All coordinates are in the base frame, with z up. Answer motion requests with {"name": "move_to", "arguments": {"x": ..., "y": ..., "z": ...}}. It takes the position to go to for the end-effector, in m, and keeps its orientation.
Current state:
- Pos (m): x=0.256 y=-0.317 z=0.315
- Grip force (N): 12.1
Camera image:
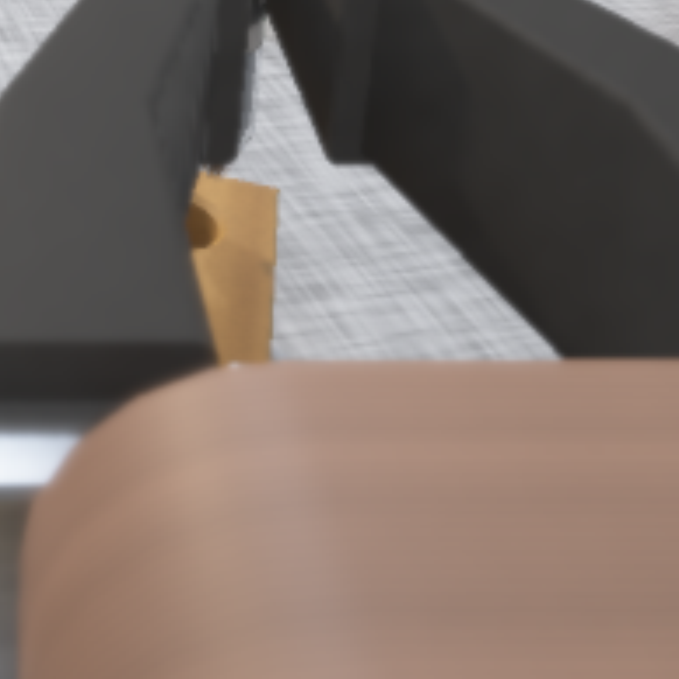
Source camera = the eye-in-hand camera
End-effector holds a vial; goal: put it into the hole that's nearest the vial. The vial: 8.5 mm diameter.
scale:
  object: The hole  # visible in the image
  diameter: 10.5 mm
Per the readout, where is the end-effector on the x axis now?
0.256
